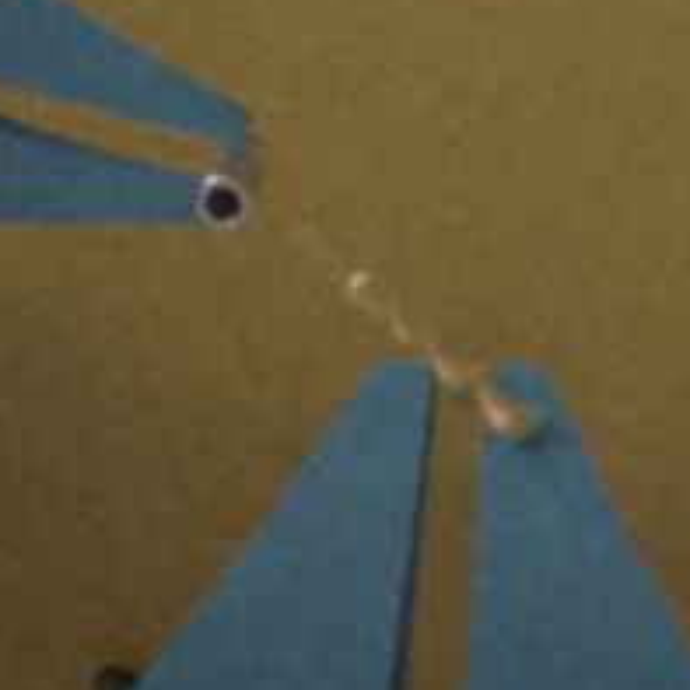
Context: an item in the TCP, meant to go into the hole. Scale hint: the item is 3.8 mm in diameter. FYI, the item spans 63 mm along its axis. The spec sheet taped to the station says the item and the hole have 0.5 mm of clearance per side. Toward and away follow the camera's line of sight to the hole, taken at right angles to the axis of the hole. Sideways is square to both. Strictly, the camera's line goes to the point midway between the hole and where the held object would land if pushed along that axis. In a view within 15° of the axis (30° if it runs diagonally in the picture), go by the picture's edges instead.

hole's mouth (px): [222, 205]
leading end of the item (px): [300, 230]
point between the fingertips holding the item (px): [462, 380]
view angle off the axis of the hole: 22°
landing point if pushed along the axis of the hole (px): [302, 224]
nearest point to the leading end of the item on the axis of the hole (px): [219, 211]
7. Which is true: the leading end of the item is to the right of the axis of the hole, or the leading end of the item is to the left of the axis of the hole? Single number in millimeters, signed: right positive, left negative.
10.5
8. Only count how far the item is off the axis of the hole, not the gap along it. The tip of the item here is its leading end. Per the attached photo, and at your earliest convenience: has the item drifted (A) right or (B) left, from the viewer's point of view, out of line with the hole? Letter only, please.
A
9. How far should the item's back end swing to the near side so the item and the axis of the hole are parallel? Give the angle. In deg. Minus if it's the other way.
-14
